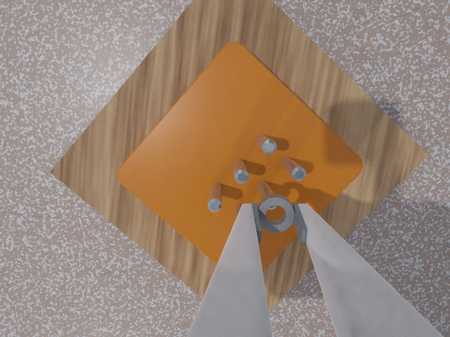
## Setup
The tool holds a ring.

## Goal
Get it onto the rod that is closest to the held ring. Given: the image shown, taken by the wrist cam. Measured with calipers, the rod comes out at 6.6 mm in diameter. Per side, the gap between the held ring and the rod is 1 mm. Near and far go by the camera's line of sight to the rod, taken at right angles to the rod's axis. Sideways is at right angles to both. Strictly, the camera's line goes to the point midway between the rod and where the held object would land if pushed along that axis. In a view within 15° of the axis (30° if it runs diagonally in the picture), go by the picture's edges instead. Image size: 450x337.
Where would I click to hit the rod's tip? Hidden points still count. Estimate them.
(271, 203)

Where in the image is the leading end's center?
(274, 210)

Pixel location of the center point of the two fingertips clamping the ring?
(274, 208)

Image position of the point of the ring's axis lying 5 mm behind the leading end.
(275, 214)

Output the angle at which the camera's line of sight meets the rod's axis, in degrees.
17.6°

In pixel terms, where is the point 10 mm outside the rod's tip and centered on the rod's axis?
(274, 210)

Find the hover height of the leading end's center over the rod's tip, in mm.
8.0 mm

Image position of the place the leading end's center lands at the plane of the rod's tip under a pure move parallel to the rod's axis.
(272, 205)

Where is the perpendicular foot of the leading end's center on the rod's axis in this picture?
(273, 208)

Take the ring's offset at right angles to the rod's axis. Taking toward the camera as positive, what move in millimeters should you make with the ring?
1.1 mm
